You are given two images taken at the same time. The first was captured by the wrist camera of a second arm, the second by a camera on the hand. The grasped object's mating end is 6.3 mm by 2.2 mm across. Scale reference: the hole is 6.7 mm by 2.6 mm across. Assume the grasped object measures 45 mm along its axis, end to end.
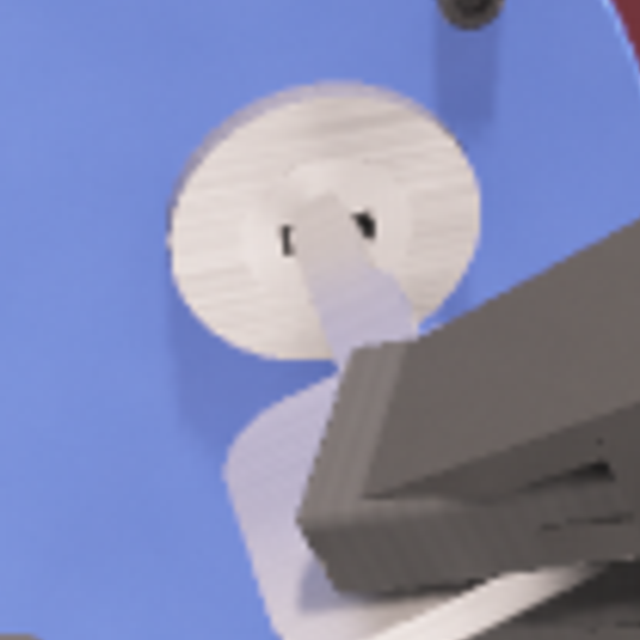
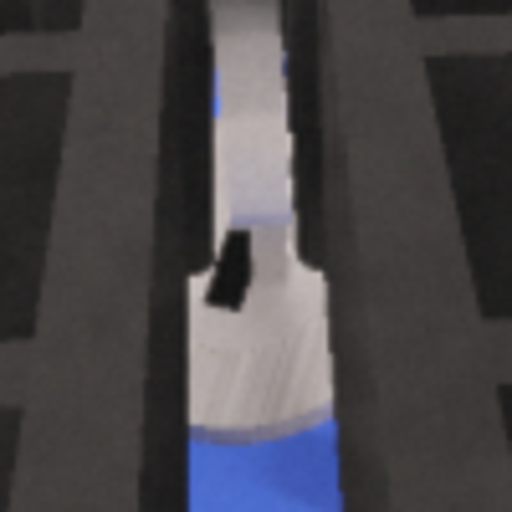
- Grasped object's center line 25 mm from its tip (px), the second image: (253, 24)
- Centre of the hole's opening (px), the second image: (236, 263)
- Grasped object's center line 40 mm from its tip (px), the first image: (466, 550)
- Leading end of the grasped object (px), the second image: (271, 270)
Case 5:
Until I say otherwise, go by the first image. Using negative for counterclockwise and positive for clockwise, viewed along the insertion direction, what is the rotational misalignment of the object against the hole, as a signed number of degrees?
-18°
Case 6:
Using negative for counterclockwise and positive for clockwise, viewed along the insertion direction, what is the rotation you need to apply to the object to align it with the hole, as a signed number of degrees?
+18°
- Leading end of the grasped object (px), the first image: (325, 206)
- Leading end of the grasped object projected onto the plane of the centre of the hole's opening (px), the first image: (325, 205)
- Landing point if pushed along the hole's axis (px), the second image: (271, 271)
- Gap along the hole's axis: 0 mm
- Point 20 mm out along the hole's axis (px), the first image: (392, 394)
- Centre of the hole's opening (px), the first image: (327, 232)
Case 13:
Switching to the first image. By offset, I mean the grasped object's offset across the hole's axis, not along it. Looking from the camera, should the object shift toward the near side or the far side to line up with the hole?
Far side
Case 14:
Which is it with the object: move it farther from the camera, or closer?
Move it farther from the camera, 2 mm.
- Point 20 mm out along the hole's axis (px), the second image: (215, 70)
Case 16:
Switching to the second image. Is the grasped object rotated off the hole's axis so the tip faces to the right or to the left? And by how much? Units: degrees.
0°
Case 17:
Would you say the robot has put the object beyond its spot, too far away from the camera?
No
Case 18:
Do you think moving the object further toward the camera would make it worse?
Yes
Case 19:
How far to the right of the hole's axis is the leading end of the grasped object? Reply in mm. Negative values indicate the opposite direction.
2
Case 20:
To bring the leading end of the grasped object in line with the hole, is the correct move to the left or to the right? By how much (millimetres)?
Left, 2 mm
